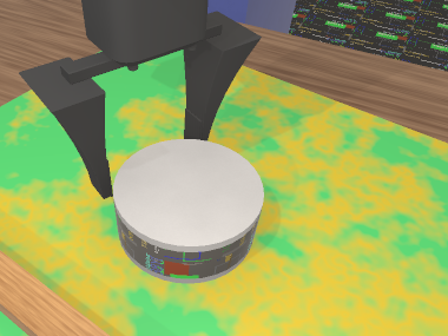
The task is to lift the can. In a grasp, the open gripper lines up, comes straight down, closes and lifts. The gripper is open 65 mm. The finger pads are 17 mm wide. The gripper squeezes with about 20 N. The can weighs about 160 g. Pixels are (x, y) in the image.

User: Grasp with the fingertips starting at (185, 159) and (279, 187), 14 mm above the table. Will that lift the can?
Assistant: No.
